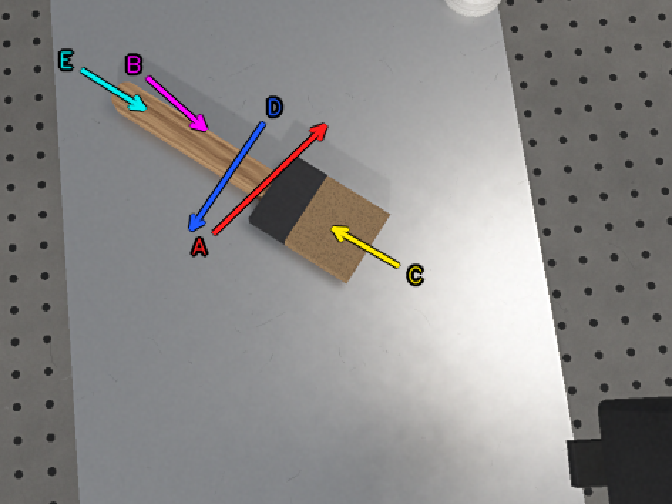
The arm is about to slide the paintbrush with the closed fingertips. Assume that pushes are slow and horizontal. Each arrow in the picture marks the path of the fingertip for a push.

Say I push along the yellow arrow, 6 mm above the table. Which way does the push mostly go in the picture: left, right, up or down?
left

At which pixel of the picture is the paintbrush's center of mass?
(268, 186)

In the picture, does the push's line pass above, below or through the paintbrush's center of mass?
Through it

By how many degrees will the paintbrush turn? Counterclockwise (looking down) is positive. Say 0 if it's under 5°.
0
